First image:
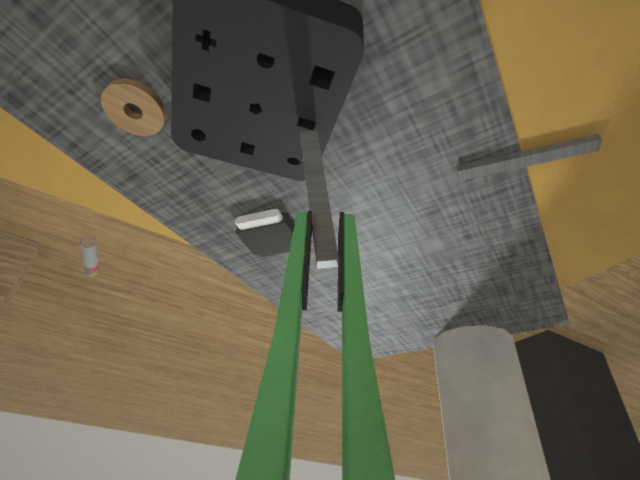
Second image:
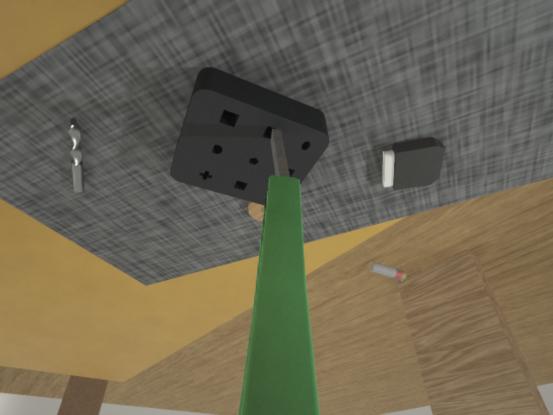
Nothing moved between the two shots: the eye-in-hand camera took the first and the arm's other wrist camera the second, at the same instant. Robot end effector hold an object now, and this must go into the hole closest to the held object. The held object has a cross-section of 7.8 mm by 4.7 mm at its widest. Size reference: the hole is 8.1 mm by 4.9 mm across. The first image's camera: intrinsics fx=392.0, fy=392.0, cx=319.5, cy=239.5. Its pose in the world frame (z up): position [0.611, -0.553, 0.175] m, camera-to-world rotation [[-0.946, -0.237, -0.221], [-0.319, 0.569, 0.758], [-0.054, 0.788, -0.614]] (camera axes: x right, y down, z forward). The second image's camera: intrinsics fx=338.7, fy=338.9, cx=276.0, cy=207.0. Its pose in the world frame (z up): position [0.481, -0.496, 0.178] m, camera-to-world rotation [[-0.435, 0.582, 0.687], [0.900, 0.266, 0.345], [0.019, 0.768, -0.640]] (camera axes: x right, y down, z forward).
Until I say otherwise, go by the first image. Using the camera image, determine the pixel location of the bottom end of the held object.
[308, 135]

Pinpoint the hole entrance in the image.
[306, 123]

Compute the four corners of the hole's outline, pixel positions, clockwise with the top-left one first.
[299, 117], [316, 122], [313, 130], [296, 125]

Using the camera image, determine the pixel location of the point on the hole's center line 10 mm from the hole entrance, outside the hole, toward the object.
[304, 137]

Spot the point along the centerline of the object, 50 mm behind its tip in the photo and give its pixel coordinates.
[321, 220]

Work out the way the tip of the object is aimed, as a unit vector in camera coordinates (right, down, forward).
[-0.11, -0.81, 0.57]

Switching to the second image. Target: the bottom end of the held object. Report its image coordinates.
[275, 135]

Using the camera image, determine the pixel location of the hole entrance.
[269, 132]

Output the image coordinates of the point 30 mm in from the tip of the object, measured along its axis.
[280, 165]

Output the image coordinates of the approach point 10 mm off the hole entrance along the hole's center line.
[269, 144]

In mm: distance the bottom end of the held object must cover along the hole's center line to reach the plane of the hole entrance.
3.6 mm

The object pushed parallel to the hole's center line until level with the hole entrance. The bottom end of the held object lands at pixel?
[275, 131]

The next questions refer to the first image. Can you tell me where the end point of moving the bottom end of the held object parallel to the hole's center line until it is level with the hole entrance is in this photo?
[309, 130]

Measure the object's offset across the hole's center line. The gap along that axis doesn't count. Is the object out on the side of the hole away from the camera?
Yes

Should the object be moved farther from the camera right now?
No

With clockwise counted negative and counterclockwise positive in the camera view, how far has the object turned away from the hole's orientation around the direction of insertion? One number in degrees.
+17°

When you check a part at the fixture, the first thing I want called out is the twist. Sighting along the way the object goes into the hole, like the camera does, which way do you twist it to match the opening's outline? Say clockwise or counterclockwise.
clockwise

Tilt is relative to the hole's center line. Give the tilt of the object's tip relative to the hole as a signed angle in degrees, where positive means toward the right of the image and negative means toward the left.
-10°

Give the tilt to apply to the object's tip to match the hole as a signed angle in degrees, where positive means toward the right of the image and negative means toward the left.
+10°

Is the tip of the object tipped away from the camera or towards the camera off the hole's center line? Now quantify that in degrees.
Towards, 1°

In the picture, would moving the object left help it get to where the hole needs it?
Yes

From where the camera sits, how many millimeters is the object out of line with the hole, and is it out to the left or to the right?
1.7 mm, to the right

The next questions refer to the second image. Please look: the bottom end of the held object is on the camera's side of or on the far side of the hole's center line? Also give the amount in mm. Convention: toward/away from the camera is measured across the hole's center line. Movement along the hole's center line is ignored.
Camera's side, 0.8 mm

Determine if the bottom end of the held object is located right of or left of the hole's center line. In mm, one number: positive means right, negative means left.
3.7
